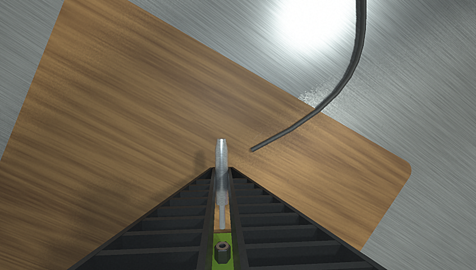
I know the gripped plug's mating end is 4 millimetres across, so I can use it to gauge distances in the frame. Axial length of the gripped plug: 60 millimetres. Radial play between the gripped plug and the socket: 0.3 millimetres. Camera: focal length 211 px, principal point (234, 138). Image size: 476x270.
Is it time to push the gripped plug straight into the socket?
Yes. It's lined up and straight, so push it straight in.

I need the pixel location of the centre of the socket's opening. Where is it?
(222, 245)

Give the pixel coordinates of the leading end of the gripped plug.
(222, 228)

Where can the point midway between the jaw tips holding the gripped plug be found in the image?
(221, 176)

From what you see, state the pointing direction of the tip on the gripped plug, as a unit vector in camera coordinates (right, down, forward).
[0.00, 0.99, 0.17]

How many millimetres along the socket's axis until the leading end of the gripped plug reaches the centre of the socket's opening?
12.7 mm

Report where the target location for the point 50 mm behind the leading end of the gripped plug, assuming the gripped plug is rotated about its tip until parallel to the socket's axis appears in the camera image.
(221, 154)

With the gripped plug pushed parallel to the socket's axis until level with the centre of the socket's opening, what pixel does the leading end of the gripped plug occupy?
(222, 245)
